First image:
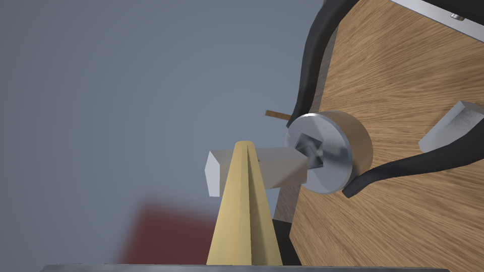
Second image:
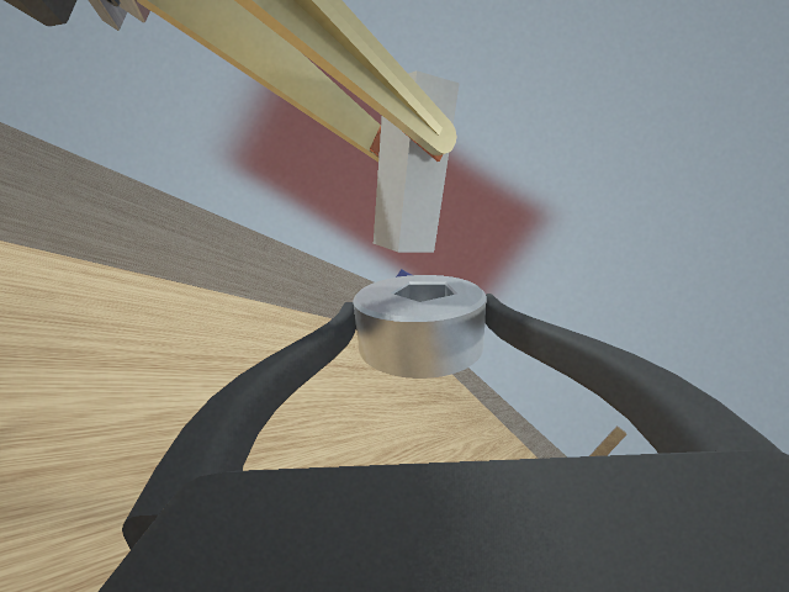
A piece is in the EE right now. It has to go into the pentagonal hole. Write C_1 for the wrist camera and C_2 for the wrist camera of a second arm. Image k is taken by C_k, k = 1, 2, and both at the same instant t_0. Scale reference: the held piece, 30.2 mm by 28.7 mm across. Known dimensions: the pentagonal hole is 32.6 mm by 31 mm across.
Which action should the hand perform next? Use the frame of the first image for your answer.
Swing the piece's back end 9 degrees down in the image and 2 degrees towards the camera, pivoting on its leading end. Move the piece 7.5 mm up in the image and 5.7 mm away from the camera. Then guide it straight in.
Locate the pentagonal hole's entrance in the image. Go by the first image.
(308, 153)
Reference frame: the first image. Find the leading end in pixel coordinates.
(295, 166)
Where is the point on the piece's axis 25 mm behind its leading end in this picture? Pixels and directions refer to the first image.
(267, 169)
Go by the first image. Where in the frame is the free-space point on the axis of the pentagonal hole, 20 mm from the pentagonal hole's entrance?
(291, 157)
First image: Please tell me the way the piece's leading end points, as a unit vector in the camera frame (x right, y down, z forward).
[0.89, -0.02, 0.45]
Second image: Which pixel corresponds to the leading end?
(404, 245)
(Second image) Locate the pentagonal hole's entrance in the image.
(424, 289)
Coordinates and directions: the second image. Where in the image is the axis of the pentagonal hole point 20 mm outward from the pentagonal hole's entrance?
(423, 252)
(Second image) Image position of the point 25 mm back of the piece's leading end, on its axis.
(410, 192)
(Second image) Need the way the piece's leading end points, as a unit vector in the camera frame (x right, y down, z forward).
[-0.10, 0.93, 0.37]
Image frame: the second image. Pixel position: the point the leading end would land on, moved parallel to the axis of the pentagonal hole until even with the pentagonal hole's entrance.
(407, 291)
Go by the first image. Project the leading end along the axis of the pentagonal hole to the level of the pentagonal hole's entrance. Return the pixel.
(316, 160)
